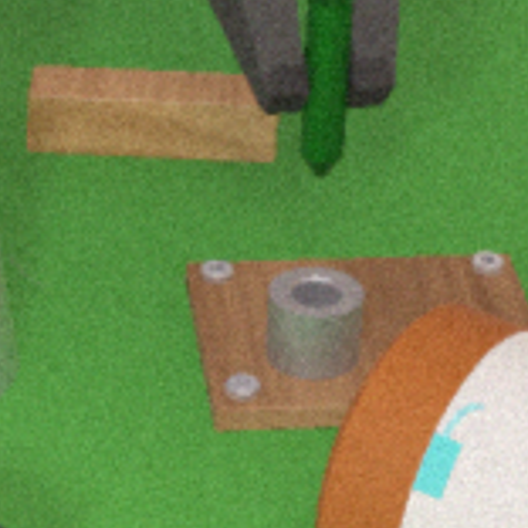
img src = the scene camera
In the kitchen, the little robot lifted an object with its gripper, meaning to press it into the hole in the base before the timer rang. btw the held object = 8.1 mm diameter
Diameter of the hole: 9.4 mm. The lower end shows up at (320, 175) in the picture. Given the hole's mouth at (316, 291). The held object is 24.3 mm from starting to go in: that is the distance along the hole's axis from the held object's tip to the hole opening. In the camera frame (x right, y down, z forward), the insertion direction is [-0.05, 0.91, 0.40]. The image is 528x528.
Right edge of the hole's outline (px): (341, 293)
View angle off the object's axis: 61 deg
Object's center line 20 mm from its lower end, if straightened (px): (326, 77)
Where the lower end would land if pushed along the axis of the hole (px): (313, 291)

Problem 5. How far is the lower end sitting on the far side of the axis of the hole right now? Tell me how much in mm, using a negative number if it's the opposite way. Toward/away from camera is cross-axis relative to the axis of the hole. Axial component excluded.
0.1

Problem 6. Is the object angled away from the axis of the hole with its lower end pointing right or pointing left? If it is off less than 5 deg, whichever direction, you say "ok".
ok
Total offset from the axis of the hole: 0.6 mm
